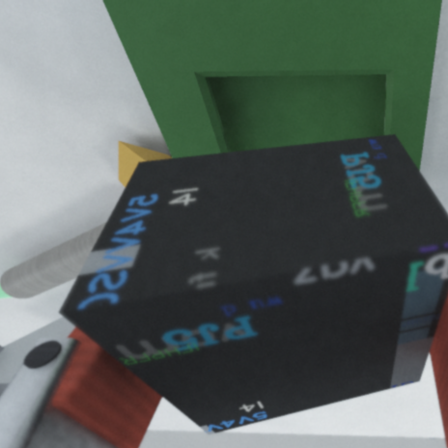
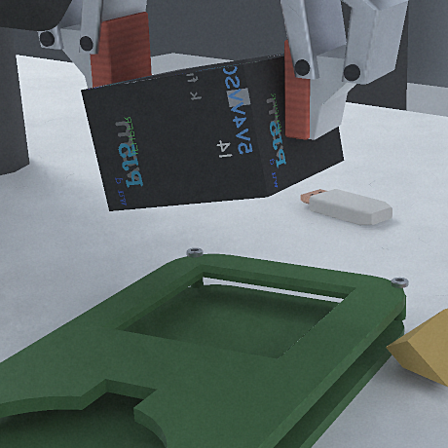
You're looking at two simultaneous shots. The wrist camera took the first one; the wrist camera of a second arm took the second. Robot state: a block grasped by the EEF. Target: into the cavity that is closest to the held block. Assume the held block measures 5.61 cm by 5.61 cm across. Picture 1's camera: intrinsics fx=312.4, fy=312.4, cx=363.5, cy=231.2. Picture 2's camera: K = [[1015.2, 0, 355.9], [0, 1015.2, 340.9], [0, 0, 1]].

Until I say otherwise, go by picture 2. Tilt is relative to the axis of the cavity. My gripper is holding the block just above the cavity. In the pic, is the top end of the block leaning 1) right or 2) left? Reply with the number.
2
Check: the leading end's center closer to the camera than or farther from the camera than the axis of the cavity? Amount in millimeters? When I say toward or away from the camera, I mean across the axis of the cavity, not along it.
Farther, 1.6 mm
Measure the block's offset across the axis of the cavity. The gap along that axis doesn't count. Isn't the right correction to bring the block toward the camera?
Yes
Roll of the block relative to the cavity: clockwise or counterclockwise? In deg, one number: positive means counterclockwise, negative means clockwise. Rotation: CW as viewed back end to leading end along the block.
0
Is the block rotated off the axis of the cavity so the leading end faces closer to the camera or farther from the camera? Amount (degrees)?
Closer, 8 degrees
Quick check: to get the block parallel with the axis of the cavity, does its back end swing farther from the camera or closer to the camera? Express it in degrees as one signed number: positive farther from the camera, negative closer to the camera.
-8
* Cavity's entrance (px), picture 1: (307, 160)
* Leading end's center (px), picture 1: (294, 236)
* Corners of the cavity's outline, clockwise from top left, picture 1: (202, 78), (387, 76), (381, 218), (248, 222)
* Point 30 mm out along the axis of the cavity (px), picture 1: (297, 207)
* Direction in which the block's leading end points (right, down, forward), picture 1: [-0.23, -0.67, 0.70]
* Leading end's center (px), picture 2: (231, 185)
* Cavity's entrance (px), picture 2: (235, 306)
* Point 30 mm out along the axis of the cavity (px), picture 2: (230, 221)
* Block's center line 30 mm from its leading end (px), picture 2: (212, 90)
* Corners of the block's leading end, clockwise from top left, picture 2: (109, 211), (201, 175), (344, 160), (268, 197)
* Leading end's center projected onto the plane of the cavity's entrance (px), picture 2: (237, 304)
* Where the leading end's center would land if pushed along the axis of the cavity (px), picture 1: (307, 164)
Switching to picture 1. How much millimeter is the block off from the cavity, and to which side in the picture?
0.6 mm to the right
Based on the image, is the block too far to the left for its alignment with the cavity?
No
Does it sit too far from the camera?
Yes.
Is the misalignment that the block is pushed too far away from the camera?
Yes
